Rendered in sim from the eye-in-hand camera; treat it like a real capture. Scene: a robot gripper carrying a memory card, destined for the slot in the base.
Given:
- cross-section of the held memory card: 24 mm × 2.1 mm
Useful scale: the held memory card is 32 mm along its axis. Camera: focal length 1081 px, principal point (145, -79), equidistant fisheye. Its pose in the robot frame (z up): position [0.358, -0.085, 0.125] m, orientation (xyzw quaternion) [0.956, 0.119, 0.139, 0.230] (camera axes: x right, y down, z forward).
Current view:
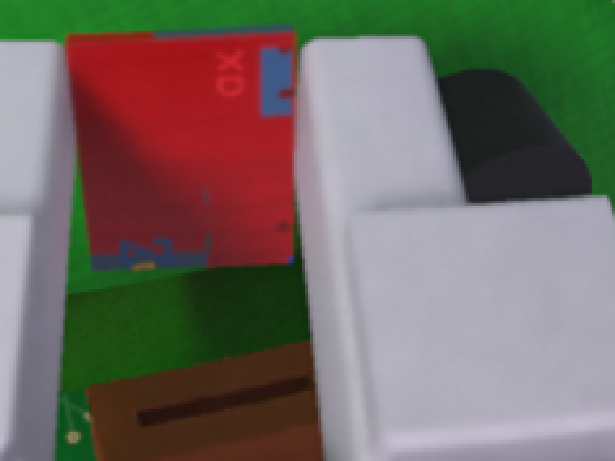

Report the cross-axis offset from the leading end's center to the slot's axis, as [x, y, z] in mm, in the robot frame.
[3.8, 1.4, 1.4]

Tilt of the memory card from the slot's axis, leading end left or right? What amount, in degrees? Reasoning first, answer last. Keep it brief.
Leading end at (192, 262)
30 mm back along its center line: (181, 50)
If it were straight, that would be at (188, 65)
The difference has a component of 7.7 px left
At about 9.64 px/mm, that's 7.7 / 9.64 = 0.8 mm
Its rear end leans asin(0.8 / 30) = 2° that way, so its leading end points right
=> 2 degrees right

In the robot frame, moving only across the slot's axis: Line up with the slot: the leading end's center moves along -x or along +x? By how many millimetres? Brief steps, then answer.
Move right ≈ 4.3 mm, along [0.91, 0.32, 0.25]
Move farther from the camera ≈ -0.3 mm, along [0.24, 0.09, -0.97]
x: 4.3 × 0.91 + -0.3 × 0.24 = 3.8 mm
=> 3.8 mm +x

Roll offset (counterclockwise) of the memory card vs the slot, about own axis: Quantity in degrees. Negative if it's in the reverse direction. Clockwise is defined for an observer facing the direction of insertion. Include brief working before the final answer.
Across its leading end, its midline runs from (92, 265) to (292, 257)
Matched to the slot, that would run from (93, 280) to (287, 243)
So it's rolled about 13° clockwise
=> -13

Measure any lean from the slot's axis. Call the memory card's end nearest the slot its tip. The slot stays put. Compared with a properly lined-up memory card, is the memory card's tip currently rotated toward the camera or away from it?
The tip is rotated 5° toward the camera.

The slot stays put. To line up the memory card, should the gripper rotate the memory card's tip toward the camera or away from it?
Rotate the tip 5° away from the camera.

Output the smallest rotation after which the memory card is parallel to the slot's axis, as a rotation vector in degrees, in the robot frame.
[5, 2, 0]

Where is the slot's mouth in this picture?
(225, 400)

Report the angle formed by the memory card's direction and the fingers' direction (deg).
101

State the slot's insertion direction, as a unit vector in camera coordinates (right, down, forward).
[0.04, 0.87, 0.49]

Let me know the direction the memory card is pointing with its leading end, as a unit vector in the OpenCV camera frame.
[0.06, 0.91, 0.41]

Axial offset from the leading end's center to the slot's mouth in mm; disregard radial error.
28.6 mm

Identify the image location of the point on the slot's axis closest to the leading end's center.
(228, 264)
